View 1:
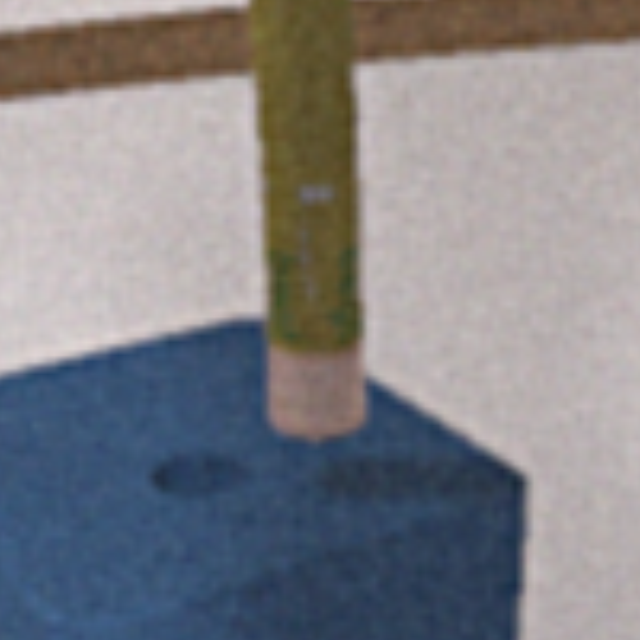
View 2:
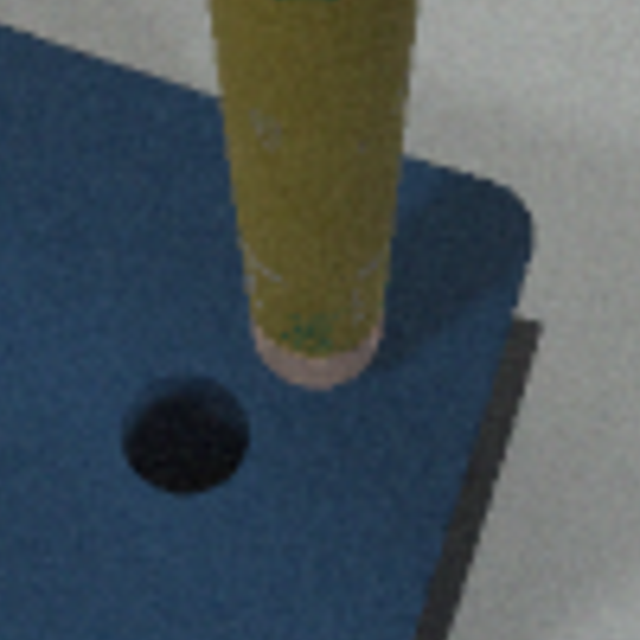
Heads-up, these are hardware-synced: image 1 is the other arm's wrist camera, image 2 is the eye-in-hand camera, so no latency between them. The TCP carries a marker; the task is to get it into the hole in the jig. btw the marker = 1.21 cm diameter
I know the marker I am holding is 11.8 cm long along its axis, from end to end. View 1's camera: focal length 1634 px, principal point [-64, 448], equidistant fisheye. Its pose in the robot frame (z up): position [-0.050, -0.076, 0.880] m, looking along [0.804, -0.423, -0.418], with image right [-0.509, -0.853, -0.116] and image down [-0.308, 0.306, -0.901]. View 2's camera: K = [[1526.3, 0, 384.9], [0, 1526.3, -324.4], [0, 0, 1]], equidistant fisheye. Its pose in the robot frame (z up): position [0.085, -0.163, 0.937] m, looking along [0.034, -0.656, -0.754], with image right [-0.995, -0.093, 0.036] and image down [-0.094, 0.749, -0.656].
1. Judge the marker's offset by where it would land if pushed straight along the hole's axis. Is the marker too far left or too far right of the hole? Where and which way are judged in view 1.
right

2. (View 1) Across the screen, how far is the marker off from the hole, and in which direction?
15.7 mm to the right

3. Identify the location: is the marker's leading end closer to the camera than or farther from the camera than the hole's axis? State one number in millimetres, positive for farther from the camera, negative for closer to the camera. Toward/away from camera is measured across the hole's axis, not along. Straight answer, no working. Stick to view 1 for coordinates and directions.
-2.5

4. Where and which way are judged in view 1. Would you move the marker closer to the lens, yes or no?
No

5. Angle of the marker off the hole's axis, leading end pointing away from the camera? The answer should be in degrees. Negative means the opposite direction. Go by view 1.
0

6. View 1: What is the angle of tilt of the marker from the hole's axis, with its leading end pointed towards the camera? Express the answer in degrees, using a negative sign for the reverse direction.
0
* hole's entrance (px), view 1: [198, 473]
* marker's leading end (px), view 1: [317, 423]
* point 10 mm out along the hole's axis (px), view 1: [194, 404]
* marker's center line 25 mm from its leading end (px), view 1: [312, 237]
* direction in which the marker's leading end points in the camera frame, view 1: [0.12, 0.90, 0.42]
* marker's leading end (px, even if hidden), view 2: [317, 330]
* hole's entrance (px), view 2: [184, 433]
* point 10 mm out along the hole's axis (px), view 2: [175, 411]
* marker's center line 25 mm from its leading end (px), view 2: [315, 245]
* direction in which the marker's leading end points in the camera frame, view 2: [-0.04, 0.66, 0.75]
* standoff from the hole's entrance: 7.8 mm
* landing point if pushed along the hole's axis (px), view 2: [317, 351]
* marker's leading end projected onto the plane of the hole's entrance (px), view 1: [318, 478]

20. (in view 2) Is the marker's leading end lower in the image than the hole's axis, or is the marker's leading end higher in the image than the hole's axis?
higher

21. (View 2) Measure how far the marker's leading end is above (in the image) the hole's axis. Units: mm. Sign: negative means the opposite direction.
9.2
